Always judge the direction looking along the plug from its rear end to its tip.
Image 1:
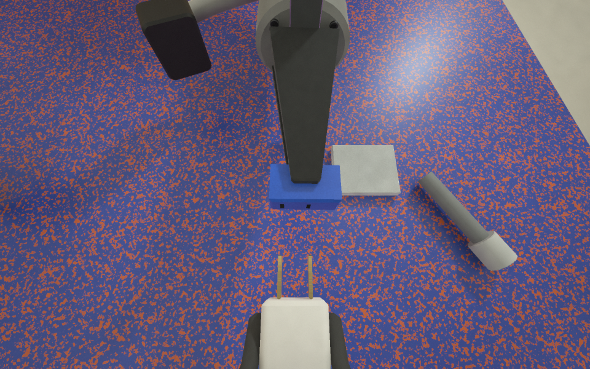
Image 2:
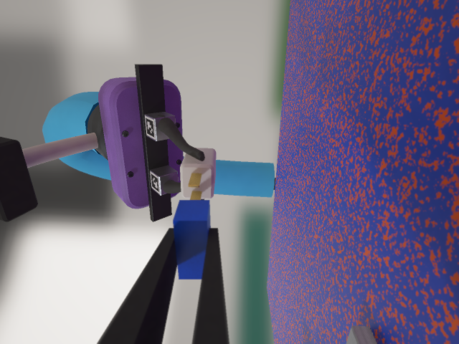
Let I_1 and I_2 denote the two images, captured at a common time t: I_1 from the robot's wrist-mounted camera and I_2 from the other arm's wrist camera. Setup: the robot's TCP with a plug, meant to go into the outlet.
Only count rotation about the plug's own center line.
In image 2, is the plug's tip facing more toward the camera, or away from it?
toward
